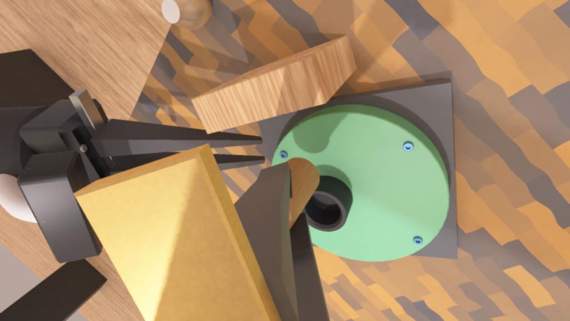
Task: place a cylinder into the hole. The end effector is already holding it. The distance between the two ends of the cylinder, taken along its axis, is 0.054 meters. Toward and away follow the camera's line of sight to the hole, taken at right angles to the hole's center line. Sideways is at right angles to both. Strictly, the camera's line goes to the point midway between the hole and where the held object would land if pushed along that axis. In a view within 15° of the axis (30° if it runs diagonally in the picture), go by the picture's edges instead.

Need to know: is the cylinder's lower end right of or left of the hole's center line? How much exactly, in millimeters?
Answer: 25.6 mm left
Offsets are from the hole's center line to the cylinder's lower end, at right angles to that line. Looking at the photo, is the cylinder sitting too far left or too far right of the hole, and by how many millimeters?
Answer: Too far left, 25.6 mm
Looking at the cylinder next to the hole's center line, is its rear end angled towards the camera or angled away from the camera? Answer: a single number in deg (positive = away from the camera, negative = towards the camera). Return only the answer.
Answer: -6
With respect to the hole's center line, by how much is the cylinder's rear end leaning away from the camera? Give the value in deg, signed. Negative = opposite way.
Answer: -6
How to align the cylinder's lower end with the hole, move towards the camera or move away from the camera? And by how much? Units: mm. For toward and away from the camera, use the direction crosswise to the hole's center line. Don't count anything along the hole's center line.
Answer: 26.9 mm away
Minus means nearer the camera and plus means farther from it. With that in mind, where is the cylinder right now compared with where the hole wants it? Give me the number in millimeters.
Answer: -26.9 mm
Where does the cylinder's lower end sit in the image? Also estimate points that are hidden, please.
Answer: (300, 175)
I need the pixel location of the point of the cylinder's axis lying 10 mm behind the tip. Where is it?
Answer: (295, 181)
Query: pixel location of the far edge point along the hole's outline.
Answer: (314, 223)
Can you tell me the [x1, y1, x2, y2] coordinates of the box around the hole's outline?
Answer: [304, 196, 339, 226]
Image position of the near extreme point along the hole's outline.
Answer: (329, 199)
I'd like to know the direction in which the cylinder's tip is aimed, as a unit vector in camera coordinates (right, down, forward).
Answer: [0.38, -0.37, 0.85]
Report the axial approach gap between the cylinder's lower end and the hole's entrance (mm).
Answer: 8.1
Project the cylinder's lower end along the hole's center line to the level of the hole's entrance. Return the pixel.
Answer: (304, 169)
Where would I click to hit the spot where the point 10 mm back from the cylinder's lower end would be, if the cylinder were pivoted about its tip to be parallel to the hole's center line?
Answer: (295, 182)
